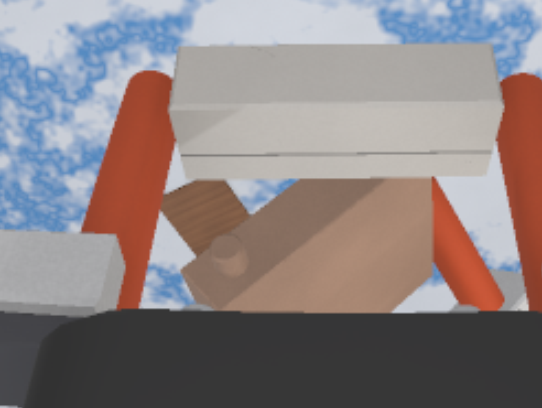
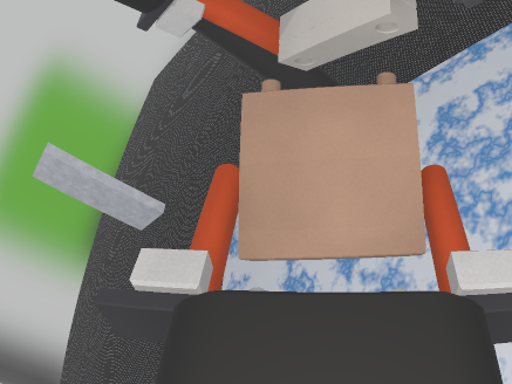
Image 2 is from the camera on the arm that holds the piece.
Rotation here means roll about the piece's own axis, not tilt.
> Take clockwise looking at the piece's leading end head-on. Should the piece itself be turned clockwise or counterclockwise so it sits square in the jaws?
Counterclockwise

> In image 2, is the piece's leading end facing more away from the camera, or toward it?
Away

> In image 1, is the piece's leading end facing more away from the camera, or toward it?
Toward

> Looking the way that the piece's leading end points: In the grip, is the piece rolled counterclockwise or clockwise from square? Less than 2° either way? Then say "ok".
Counterclockwise
